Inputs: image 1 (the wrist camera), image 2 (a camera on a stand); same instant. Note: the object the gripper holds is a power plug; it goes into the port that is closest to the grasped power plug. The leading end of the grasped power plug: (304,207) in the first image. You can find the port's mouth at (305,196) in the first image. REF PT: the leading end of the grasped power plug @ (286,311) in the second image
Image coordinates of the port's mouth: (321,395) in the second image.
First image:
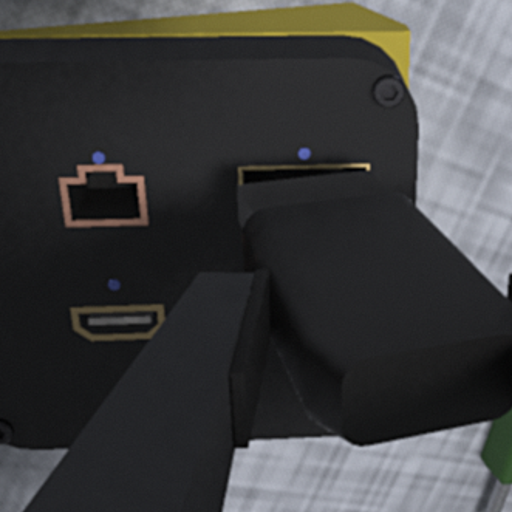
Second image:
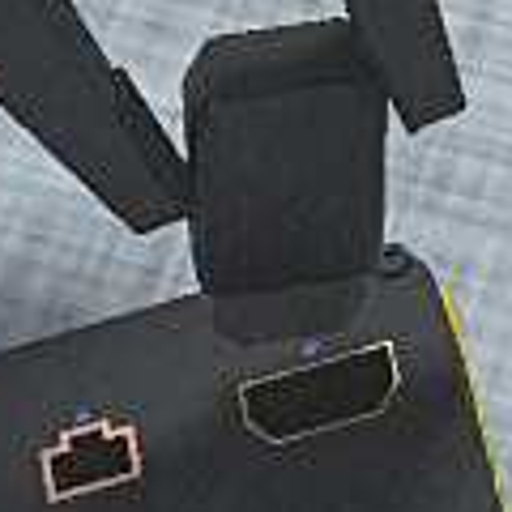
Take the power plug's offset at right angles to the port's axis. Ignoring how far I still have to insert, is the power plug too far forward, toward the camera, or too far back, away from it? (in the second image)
It's too far back.
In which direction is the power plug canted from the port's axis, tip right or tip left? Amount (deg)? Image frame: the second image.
13° left
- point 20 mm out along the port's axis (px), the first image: (309,246)
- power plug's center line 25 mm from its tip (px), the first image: (354,277)
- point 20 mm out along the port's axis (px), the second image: (287,318)
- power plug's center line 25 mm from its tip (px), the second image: (285,197)
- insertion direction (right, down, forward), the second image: [0.33, 0.48, 0.81]
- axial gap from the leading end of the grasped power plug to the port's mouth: 15.4 mm
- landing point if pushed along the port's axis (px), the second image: (312,371)
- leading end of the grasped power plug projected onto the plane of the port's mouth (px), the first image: (301,172)
